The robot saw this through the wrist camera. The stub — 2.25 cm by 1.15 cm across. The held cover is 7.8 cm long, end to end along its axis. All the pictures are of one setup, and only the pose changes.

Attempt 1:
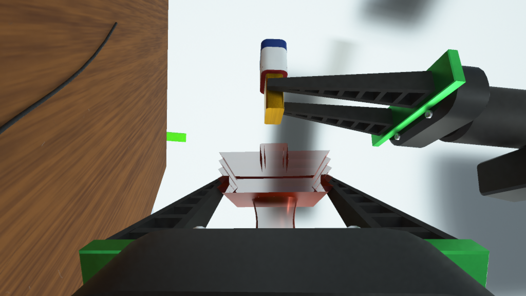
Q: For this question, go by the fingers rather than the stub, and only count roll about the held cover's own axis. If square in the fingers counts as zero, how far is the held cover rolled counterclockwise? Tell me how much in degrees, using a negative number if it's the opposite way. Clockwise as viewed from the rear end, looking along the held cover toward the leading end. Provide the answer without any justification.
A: 0.0

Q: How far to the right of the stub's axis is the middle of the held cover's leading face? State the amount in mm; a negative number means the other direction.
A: -0.3

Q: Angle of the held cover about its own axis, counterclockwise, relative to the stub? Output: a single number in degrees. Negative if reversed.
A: 6.0

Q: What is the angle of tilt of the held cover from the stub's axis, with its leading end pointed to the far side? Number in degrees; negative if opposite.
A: 0.0

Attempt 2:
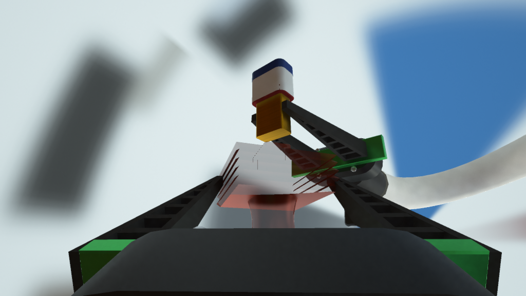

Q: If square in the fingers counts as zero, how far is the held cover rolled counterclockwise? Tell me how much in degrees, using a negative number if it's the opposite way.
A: -20.9

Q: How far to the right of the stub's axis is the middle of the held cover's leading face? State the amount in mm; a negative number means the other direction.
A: -2.0

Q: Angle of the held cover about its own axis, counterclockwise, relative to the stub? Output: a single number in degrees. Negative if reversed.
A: 31.7

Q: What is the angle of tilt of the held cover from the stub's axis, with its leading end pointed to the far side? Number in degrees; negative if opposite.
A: 3.2

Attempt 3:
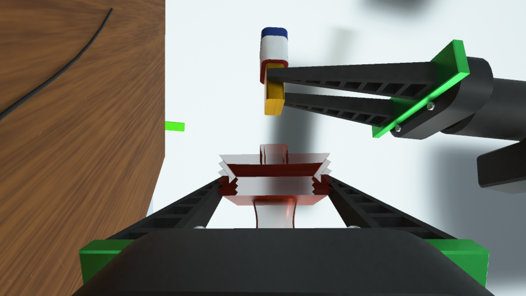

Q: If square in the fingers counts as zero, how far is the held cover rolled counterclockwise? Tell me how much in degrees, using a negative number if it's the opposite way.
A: 0.0

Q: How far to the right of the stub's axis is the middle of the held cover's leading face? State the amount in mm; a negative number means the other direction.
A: -0.4

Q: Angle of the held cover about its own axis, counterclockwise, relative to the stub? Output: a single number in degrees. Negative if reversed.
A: 6.3

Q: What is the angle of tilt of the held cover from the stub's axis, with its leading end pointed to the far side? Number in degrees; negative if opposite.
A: -0.4

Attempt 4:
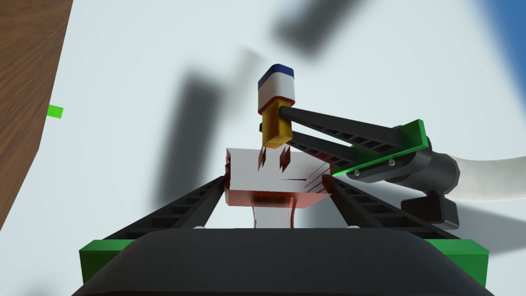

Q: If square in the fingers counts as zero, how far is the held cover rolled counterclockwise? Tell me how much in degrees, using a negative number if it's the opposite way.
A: -9.7

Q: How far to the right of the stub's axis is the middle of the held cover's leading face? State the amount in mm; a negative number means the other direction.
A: -2.4

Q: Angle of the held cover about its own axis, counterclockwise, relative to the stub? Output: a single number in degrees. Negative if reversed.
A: 21.5

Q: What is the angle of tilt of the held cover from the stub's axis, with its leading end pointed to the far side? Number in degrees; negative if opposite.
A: 0.6
